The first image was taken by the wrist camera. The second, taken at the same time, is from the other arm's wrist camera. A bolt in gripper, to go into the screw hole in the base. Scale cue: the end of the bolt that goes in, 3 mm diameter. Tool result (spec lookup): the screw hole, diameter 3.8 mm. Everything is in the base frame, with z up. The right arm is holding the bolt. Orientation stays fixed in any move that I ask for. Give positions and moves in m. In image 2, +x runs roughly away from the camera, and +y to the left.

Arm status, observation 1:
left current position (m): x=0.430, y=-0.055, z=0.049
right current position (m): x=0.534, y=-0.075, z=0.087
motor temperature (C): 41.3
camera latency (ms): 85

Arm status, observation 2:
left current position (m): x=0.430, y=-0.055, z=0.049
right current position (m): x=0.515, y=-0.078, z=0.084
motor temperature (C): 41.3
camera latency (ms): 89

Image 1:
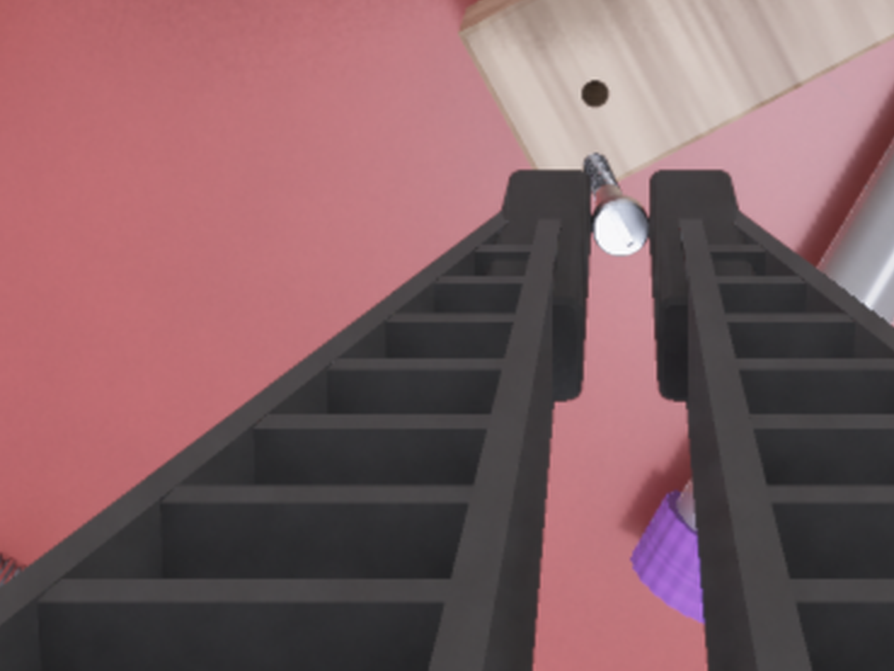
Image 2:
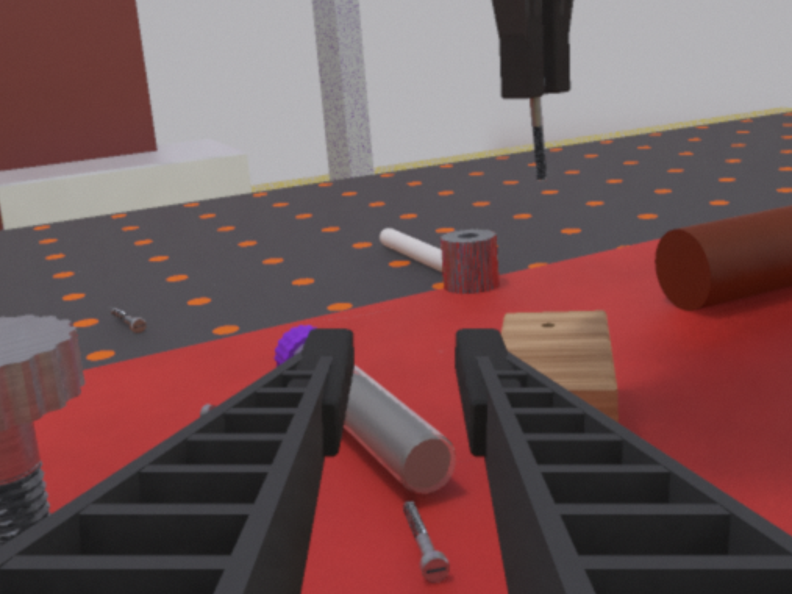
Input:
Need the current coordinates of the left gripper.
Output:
x=0.430, y=-0.055, z=0.049
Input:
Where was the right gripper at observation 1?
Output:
x=0.534, y=-0.075, z=0.087
